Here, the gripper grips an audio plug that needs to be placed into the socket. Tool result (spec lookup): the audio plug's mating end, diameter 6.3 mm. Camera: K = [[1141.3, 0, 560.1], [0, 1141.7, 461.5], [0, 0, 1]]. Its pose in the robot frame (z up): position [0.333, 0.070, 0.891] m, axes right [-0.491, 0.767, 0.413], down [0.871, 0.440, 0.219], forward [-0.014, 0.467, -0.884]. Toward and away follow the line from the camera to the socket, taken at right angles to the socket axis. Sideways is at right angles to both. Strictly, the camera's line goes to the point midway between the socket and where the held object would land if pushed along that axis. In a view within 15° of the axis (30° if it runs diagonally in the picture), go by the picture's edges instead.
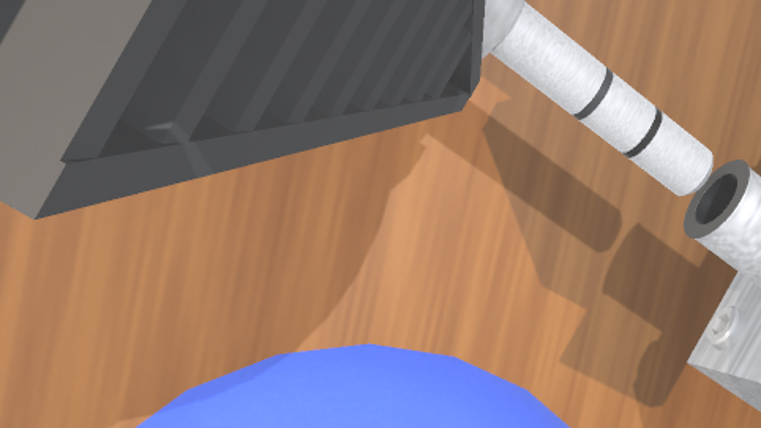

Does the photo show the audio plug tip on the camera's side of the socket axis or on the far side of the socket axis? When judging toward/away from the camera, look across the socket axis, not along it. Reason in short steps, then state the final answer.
Tip at [698, 177], socket at [716, 199]
Gap along the axis ≈ 2.3 mm
Pushed straight in, it lands at [712, 187]
Its miss has a component of 9.8 px away from the camera
Scale that way ≈ 3.8 px/mm
Offset = 9.8 / 3.8 = 2.6 mm
=> Far side
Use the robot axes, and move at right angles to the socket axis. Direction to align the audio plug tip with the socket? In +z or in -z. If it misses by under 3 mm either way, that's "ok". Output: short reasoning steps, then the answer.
Move down in the image ≈ 0.8 mm, along [0.95, 0.00, -0.31]
Move away from the camera ≈ -2.6 mm, along [-0.31, 0.00, -0.95]
z: 0.8 × -0.31 + -2.6 × -0.95 = 2.2 mm
=> ok
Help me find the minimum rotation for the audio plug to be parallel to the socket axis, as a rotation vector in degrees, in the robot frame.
[0, 0, 0]
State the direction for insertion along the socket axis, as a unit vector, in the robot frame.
[0.00, 1.00, 0.00]
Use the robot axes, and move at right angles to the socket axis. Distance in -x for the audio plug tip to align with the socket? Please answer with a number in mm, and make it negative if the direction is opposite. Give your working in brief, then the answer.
Move down in the image ≈ 0.8 mm, along [0.95, 0.00, -0.31]
Move away from the camera ≈ -2.6 mm, along [-0.31, 0.00, -0.95]
x: 0.8 × 0.95 + -2.6 × -0.31 = 1.6 mm
=> -1.6
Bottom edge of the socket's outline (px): [697, 223]
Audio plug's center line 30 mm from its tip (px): [498, 20]
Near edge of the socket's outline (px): [726, 207]
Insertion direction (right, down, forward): [0.77, 0.44, 0.47]
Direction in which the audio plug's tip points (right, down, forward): [0.77, 0.44, 0.47]
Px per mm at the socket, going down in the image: 8.8
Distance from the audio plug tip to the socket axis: 2.7 mm
